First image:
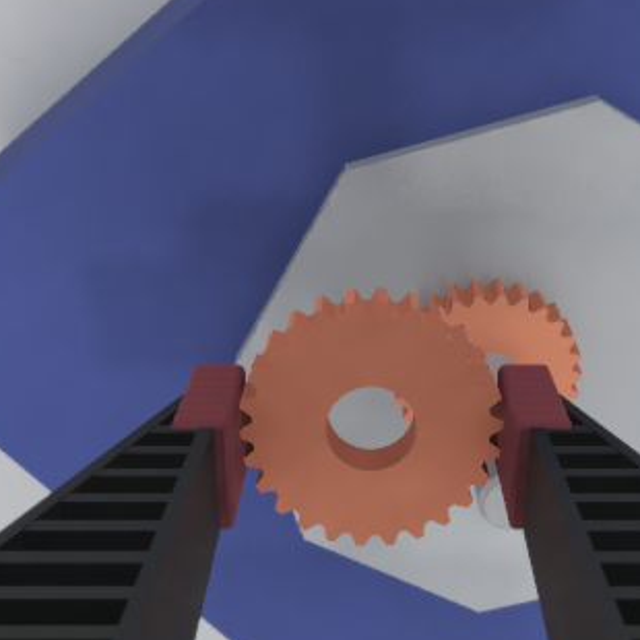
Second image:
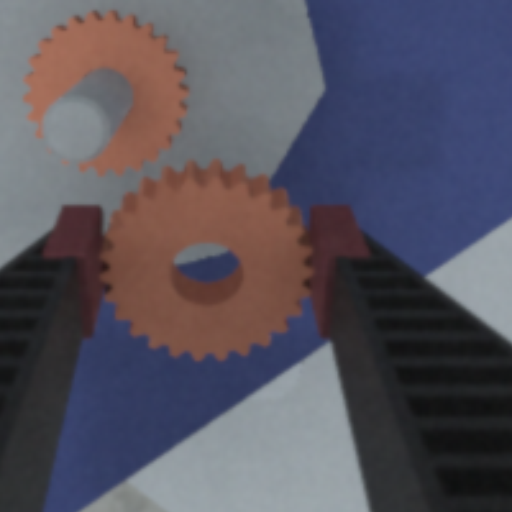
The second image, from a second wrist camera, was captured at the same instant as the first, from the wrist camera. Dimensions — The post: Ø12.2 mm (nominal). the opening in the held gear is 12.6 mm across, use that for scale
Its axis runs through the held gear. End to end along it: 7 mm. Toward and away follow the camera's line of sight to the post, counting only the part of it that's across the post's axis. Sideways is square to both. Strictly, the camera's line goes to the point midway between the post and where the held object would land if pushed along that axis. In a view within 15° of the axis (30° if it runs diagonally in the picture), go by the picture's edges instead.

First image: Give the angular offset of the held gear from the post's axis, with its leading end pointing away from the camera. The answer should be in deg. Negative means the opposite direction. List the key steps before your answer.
Leading end at [370, 409]
10 mm back along its center line: [371, 436]
If it were straight, that would be at [372, 448]
The difference has a component of 11.2 px toward the camera
At about 6.11 px/mm, that's 11.2 / 6.11 = 1.8 mm
Its back end leans asin(1.8 / 10) = 10° that way, so its leading end points away from the camera
=> 10
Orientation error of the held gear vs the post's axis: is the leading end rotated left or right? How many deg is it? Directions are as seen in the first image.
1° left
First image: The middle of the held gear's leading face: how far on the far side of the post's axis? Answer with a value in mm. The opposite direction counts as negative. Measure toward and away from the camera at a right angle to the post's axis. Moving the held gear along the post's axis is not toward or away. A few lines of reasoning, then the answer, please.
The first image: leading end at [370, 409], post at [516, 504]
The second image: leading end at [207, 252], post at [75, 130]
Let g be the gap along the axis, d the offset away from the first image's camera, and s the offset to the right in the first image
s ≈ -19.8 mm
In the first image it looks -17.7 mm out along the axis: 0.63 g + 0.77 d + 0.08 s = -17.7
In the second image it looks 1.0 mm out along the axis: 0.26 g - 0.6 d + 0.75 s = 1.0
Solving: g = 4.4 mm, d = -24.5 mm
=> -24.5
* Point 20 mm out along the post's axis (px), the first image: [537, 591]
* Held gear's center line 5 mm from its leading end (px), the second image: [206, 267]
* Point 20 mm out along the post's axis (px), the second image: [52, 156]
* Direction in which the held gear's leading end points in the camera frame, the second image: [0.01, -0.46, 0.89]
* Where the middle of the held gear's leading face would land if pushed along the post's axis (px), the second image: [207, 244]
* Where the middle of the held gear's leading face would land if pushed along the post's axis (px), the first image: [370, 393]
